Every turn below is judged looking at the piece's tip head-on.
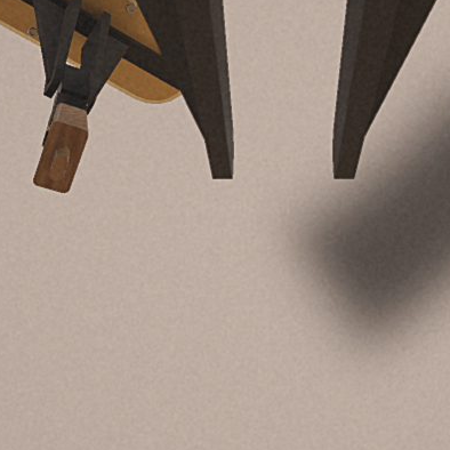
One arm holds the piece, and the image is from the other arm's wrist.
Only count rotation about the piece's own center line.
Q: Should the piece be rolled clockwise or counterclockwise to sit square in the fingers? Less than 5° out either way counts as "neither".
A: Clockwise
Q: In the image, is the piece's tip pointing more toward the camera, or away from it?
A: Toward
